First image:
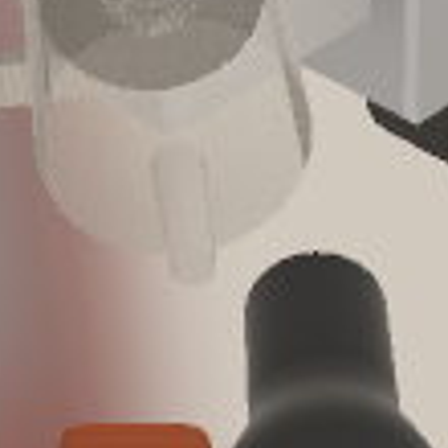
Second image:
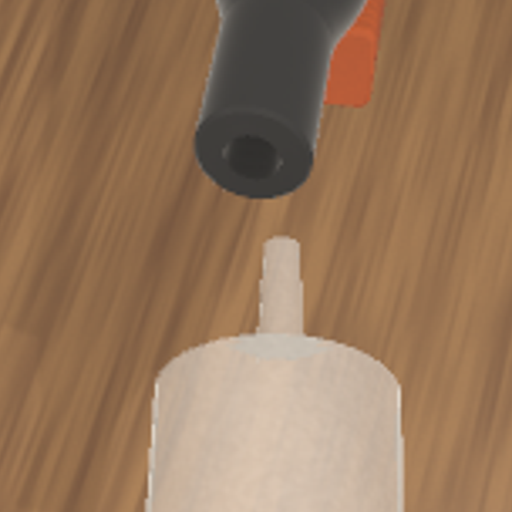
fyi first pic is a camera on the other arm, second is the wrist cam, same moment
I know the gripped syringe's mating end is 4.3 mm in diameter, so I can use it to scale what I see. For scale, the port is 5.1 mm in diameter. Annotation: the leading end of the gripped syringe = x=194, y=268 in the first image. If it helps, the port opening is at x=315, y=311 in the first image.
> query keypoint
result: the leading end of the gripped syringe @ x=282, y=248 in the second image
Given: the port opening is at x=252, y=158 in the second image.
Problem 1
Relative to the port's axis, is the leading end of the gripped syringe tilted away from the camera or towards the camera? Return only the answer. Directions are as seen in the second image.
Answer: towards
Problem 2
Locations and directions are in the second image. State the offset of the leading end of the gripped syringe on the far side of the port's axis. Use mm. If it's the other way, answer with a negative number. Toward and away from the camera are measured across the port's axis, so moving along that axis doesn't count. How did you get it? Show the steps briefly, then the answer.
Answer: The second image: leading end at x=282, y=248, port at x=252, y=158
The first image: leading end at x=194, y=268, port at x=315, y=311
Let g be the gap along the axis, d the offset away from the second image's camera, and s the offset to the right in the second image
s ≈ 4.2 mm
In the second image it looks 7.2 mm out along the axis: 0.72 g + 0.7 d - 0.02 s = 7.2
In the first image it looks -8.8 mm across the axis (right is positive): -1.0 d - 0.08 s = -8.8
Solving: g = 1.9 mm, d = 8.5 mm
So: 8.5
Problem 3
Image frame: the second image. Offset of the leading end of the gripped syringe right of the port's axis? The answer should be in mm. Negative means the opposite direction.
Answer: 4.2
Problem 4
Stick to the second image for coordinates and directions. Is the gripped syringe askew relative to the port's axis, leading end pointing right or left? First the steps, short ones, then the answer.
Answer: Leading end at x=282, y=248
20 mm back along its center line: x=276, y=437
If it were straight, that would be at x=250, y=425
The difference has a component of 28.8 px right
At about 11.22 px/mm, that's 28.8 / 11.22 = 2.6 mm
Its rear end leans asin(2.6 / 20) = 7° that way, so its leading end points left
So: left
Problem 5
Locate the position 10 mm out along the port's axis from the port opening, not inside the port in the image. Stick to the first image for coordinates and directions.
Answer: x=309, y=243
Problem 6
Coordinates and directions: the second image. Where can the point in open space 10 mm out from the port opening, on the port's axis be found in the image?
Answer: x=234, y=246
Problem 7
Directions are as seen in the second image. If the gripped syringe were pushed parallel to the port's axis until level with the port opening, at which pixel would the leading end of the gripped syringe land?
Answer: x=284, y=232
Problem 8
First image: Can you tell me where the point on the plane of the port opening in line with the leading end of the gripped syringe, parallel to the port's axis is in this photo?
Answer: x=194, y=281
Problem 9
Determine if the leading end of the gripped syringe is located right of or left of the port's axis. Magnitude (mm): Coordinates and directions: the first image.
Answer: left, 9.0 mm
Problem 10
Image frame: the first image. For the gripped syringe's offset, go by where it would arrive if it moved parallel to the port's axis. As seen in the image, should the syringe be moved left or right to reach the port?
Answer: Right
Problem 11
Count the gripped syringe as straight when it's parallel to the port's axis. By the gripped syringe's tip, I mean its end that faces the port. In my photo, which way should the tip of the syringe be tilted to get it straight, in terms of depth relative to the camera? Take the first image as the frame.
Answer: Toward the camera
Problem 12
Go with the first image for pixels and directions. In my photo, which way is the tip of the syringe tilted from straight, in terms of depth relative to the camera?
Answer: Away from the camera
